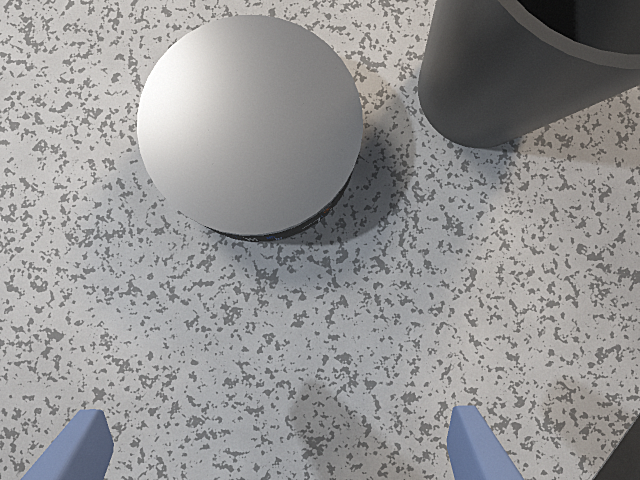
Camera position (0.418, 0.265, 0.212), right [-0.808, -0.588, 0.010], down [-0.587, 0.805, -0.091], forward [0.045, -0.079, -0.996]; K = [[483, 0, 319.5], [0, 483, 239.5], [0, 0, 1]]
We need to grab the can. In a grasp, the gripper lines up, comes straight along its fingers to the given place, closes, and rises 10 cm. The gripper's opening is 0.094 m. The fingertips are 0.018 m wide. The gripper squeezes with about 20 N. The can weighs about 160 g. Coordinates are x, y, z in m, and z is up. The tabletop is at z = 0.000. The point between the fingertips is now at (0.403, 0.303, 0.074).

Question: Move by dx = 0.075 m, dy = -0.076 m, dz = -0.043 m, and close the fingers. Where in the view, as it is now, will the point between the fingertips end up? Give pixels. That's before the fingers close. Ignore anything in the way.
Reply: (248, 111)

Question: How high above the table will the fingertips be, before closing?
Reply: 0.031 m

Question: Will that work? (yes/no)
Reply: yes

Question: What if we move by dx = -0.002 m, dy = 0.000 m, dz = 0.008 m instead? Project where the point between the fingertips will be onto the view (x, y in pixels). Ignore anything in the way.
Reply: (283, 439)

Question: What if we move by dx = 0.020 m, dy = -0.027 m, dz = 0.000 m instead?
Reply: (281, 303)
